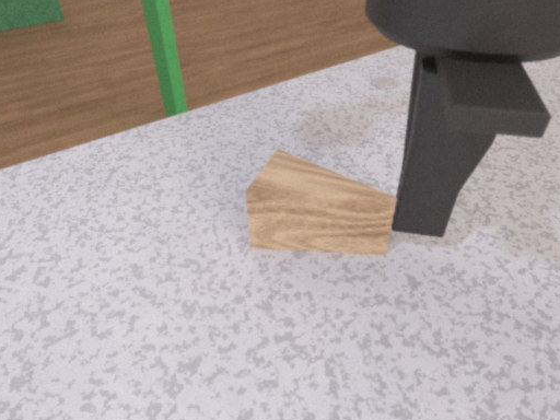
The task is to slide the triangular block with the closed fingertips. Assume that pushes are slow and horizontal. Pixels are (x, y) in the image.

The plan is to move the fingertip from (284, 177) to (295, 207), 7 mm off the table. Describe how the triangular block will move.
It slides, and turns counterclockwise by about 25° (seen from above).
